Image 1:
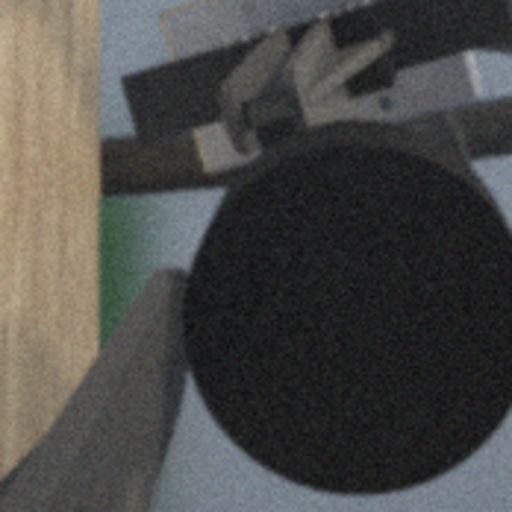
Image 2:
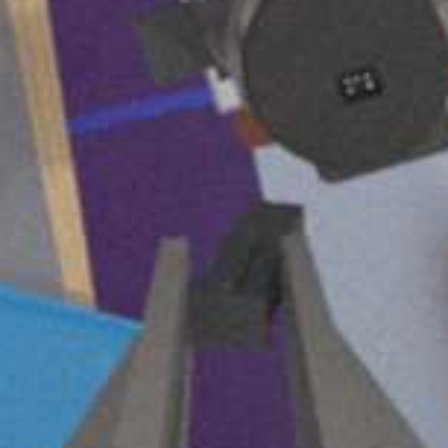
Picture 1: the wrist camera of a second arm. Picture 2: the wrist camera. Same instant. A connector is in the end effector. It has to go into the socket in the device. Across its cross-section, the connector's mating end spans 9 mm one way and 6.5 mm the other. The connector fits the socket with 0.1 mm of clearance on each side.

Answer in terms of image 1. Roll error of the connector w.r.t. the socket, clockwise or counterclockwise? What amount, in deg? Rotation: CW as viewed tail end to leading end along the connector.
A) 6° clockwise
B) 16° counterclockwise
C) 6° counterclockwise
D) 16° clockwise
D

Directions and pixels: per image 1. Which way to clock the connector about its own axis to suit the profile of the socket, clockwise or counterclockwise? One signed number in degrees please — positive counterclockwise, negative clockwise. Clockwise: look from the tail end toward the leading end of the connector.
16

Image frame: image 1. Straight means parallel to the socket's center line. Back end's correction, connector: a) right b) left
a

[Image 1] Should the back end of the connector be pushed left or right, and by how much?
Right, 11°

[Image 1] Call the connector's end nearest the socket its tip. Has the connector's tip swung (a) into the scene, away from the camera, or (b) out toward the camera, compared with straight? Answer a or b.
b

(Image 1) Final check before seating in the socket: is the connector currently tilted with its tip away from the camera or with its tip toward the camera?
It is tilted with its tip 2° toward the camera.
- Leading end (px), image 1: (279, 135)
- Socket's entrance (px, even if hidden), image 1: (368, 242)
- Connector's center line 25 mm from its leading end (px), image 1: (267, 111)
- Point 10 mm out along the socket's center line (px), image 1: (367, 219)
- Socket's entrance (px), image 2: (359, 85)
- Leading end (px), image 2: (276, 221)
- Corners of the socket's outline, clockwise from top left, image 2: (333, 76), (375, 64), (385, 93), (343, 106)
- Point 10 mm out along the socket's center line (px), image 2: (362, 97)
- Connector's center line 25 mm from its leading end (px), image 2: (233, 306)
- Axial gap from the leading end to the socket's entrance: 56.3 mm
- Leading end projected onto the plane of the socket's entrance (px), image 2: (283, 116)
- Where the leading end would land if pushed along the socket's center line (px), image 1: (247, 230)

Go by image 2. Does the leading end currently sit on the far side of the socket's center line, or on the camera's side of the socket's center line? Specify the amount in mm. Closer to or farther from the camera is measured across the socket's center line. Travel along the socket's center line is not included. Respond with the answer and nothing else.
Far side, 6.1 mm

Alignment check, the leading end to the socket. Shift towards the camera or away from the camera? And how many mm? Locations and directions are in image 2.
Towards, 6.1 mm
